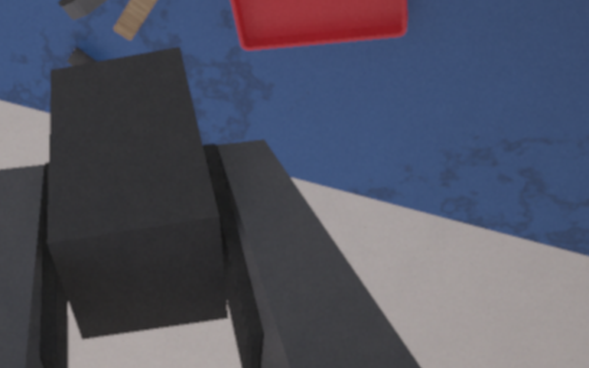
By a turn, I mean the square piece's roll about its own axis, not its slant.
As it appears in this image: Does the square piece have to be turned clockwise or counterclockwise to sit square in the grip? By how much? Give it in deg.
clockwise, 4 degrees
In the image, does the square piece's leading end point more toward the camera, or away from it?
away
